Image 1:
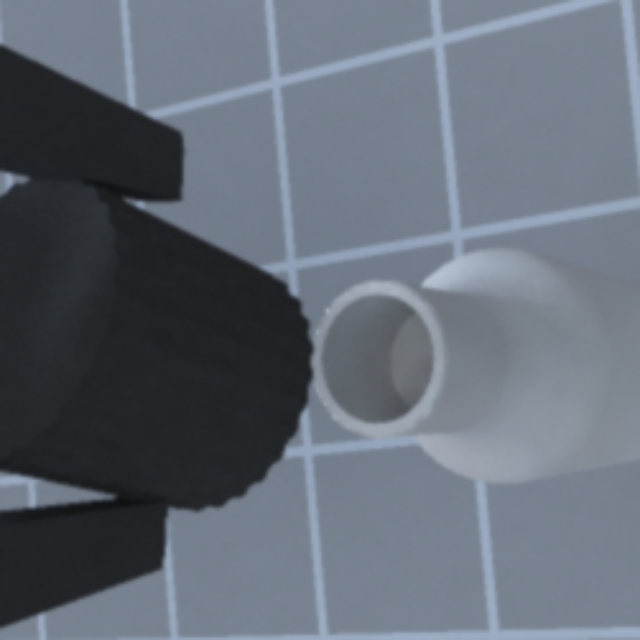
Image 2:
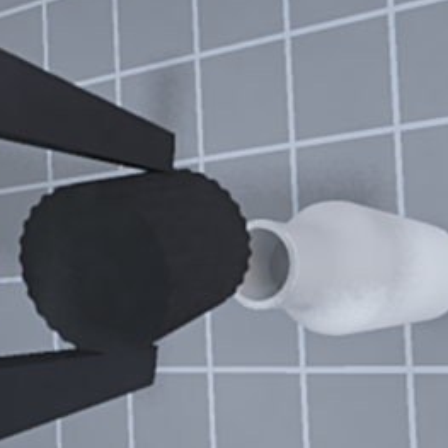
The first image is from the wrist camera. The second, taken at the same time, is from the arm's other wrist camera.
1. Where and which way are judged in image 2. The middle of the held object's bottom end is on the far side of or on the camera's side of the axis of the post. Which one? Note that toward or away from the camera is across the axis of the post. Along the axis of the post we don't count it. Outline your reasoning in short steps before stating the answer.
Image 2: leading end at (185, 240), post at (258, 264)
Image 1: leading end at (215, 386), post at (376, 358)
Let g be the gap along the axis, d the offset away from image 2's camera, and s the offset downward in image 2
s ≈ -3.7 mm
In image 2 it looks 13.1 mm out along the axis: 0.55 g + 0.83 d + 0.02 s = 13.1
In image 1 it looks 16.5 mm out along the axis: 0.52 g - 0.85 d + 0.03 s = 16.5
Solving: g = 27.8 mm, d = -2.5 mm
Answer: camera's side

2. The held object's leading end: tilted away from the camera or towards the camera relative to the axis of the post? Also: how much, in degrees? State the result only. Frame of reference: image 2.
7° away

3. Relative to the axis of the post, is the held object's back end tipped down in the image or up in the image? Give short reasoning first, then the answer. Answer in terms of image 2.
Leading end at (185, 240)
20 mm back along its center line: (112, 266)
If it were straight, that would be at (98, 232)
The difference has a component of 32.8 px down in the image
At about 6.55 px/mm, that's 32.8 / 6.55 = 5.0 mm
Its back end leans asin(5.0 / 20) = 14° that way, so its leading end points up in the image
Answer: down

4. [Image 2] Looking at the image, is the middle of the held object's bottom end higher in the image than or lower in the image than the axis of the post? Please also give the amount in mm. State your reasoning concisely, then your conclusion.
Leading end at (185, 240), post at (258, 264)
Gap along the axis ≈ 27.8 mm
Pushed straight on, it lands at (268, 248)
Its miss has a component of 16.6 px up in the image
Scale that way ≈ 4.46 px/mm
Offset = 16.6 / 4.46 = 3.7 mm
Answer: 3.7 mm higher
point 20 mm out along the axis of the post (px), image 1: (281, 353)
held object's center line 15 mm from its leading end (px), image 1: (98, 345)
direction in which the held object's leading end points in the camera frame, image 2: [0.28, -0.25, 0.93]
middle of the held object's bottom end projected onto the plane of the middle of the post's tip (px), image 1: (358, 387)
